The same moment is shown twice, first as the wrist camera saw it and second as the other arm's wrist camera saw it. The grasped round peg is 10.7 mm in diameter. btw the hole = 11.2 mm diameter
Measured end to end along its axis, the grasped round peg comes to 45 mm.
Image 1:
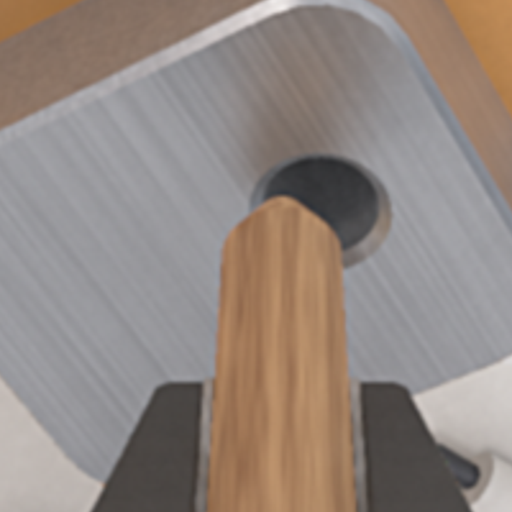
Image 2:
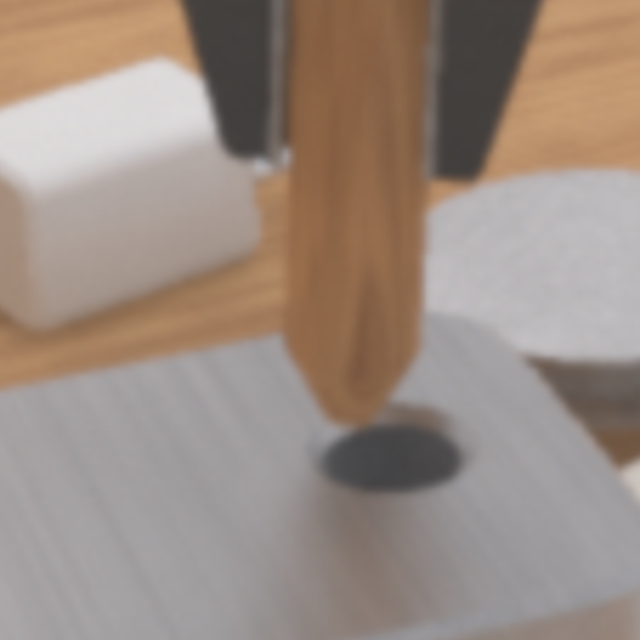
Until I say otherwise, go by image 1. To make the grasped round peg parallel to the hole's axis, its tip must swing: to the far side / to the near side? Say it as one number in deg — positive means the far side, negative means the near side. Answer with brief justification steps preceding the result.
If it were straight, the grasped round peg would be seen about 35° from end-on
It's seen about 35° from end-on
Its tail end leans 35 - 35 = 0°
So: 0

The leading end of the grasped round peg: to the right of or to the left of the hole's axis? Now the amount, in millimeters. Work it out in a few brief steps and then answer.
Tip at [281, 216], hole at [320, 213]
Gap along the axis ≈ 2.2 mm
Pushed straight in, it lands at [282, 203]
Its miss has a component of 38.0 px left
Scale that way ≈ 10.65 px/mm
Offset = 38.0 / 10.65 = 3.6 mm
So: Left, 3.6 mm

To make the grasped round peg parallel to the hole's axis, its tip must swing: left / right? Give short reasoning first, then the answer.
Tip at [281, 216]
30 mm back along its center line: [281, 444]
If it were straight, that would be at [259, 442]
The difference has a component of 22.3 px right
At about 13.24 px/mm, that's 22.3 / 13.24 = 1.7 mm
Its tail end leans asin(1.7 / 30) = 3° that way, so its tip points left
So: Right
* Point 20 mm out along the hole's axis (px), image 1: [311, 351]
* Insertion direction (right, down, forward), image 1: [0.06, -0.49, 0.87]
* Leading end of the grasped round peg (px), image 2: [350, 413]
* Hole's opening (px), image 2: [392, 447]
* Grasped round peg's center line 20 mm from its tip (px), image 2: [358, 189]
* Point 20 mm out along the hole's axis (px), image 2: [388, 222]
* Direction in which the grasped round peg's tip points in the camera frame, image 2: [-0.02, 0.84, 0.54]
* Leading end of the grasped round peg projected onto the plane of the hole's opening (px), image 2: [350, 437]

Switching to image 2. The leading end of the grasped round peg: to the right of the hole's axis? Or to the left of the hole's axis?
Left

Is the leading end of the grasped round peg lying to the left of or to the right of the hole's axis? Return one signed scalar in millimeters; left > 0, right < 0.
3.3
